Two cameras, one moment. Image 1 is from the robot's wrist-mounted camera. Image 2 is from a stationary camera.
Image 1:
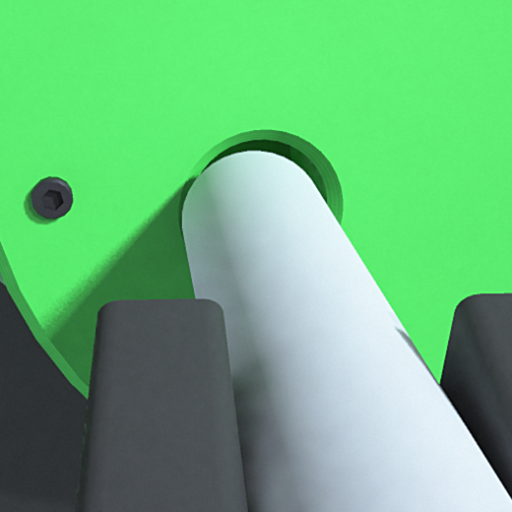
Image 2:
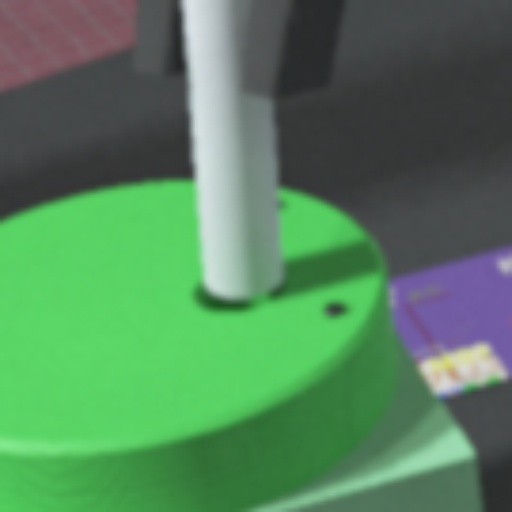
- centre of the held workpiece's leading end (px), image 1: (252, 219)
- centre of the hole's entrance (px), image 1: (261, 210)
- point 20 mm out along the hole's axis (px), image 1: (308, 278)
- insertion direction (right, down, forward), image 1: [-0.10, -0.23, 0.97]
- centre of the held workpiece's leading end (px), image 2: (244, 277)
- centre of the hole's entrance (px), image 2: (239, 288)
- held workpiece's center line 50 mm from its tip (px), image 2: (227, 33)
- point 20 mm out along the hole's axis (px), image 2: (224, 192)
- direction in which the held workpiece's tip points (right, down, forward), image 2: [0.00, 0.92, 0.39]
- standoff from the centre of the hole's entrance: 3 mm
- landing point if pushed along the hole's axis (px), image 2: (246, 290)
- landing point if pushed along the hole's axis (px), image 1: (247, 211)

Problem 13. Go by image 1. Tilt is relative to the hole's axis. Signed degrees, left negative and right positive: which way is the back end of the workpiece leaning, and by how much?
-4.4°

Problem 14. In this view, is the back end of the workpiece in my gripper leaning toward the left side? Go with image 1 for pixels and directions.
Yes
